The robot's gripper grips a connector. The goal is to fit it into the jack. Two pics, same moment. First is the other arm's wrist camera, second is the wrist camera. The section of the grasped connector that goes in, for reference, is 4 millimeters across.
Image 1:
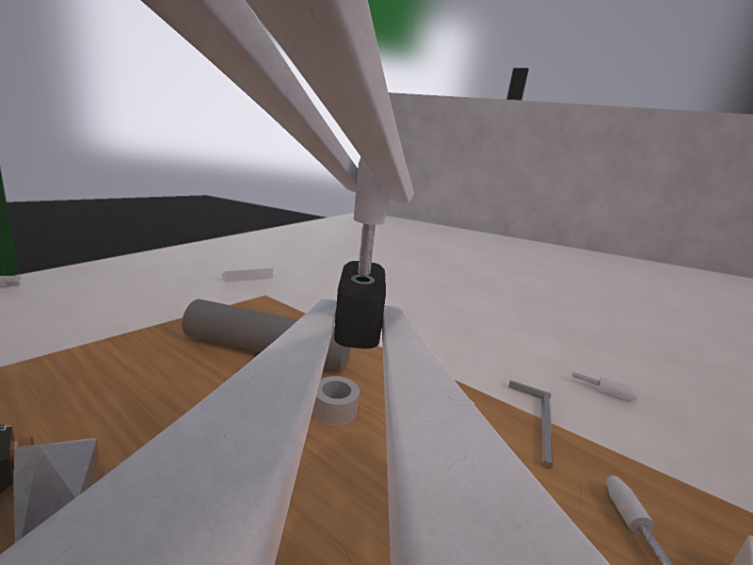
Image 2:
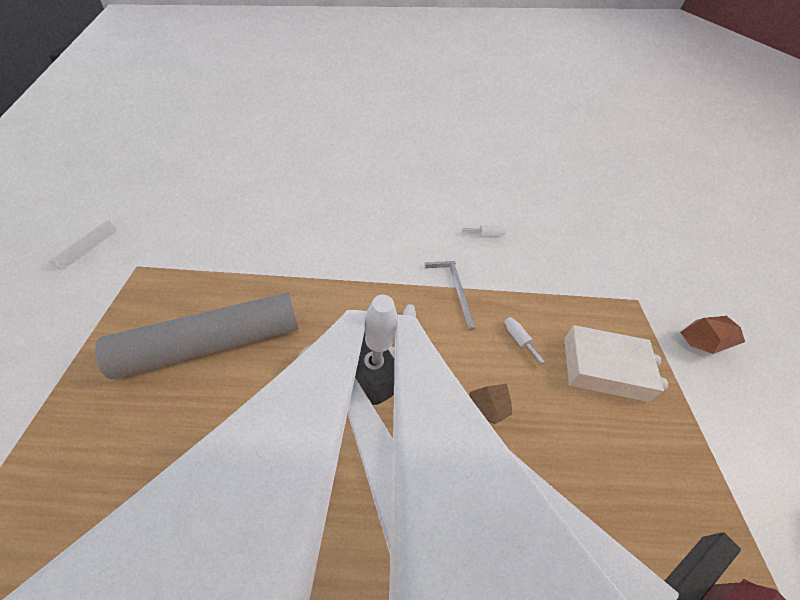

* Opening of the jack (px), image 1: (362, 279)
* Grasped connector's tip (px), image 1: (363, 274)
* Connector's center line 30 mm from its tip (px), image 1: (373, 180)
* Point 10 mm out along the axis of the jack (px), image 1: (365, 250)
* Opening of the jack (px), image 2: (374, 360)
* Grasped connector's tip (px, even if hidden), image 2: (376, 360)
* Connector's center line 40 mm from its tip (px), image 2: (382, 305)
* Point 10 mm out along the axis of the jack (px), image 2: (375, 349)
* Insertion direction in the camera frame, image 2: [-0.09, 0.57, 0.82]
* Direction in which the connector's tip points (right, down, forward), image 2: [-0.09, 0.57, 0.82]
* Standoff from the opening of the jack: 0.002 m
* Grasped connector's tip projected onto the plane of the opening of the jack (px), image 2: (376, 363)
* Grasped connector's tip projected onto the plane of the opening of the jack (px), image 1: (363, 281)

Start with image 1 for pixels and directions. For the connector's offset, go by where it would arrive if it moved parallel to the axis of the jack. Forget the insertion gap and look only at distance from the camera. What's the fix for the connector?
Move it away from the camera.

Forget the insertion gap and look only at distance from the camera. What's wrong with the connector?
Too close to the camera.
